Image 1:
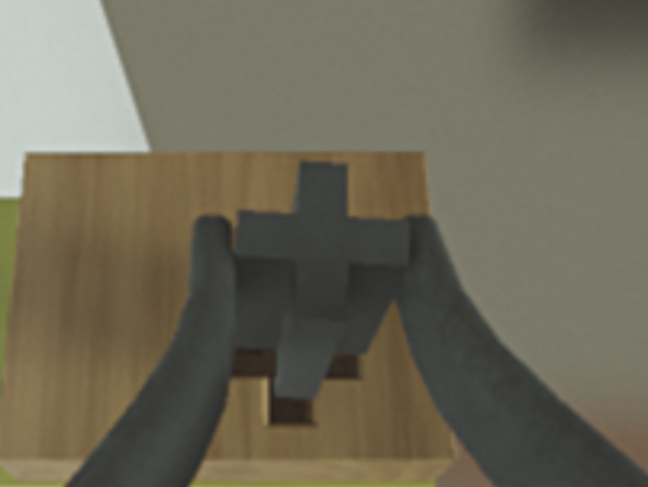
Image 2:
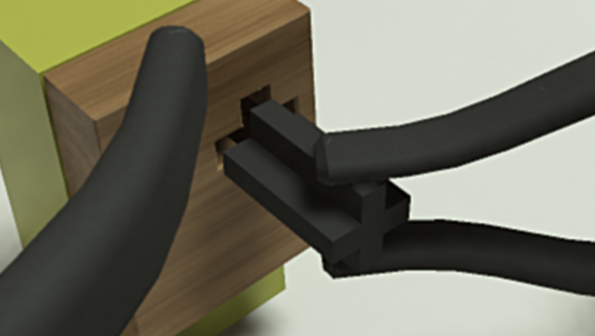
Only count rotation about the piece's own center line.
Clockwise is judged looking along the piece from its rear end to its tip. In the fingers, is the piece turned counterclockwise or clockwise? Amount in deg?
4° clockwise
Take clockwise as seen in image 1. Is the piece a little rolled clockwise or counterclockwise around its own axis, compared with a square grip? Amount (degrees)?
4° clockwise
